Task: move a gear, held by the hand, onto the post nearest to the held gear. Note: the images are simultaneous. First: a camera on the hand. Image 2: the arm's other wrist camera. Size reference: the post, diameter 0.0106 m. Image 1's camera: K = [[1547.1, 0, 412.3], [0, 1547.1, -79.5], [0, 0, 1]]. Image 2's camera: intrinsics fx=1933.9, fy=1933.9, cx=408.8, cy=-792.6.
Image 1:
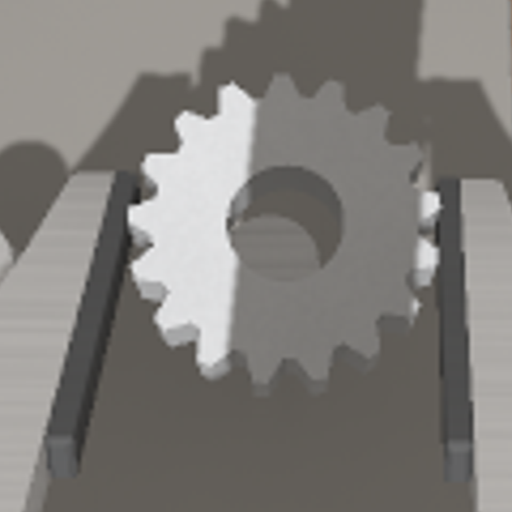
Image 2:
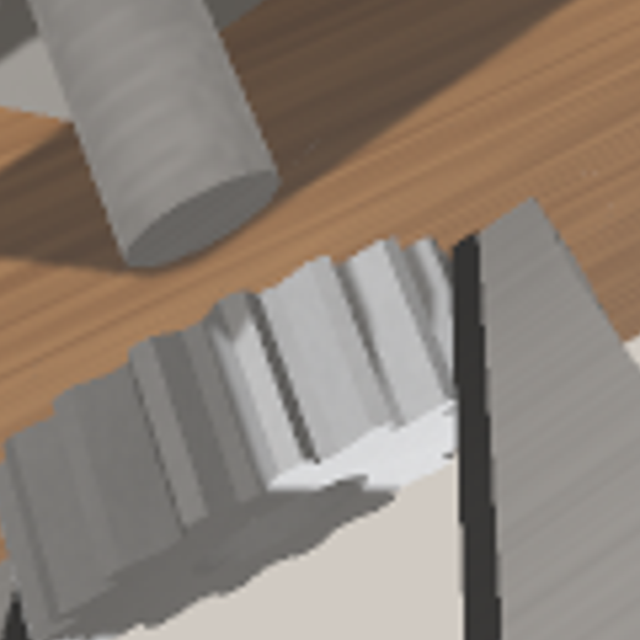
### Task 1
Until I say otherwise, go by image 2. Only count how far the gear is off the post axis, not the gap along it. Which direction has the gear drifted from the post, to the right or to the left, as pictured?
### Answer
It has drifted to the left.

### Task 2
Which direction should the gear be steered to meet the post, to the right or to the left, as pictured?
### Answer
It should be steered to the right.

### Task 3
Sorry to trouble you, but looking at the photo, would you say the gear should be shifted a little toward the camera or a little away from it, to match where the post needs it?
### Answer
toward

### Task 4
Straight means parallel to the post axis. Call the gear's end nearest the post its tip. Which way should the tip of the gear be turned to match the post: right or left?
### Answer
Left

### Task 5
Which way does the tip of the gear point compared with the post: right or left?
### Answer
Right
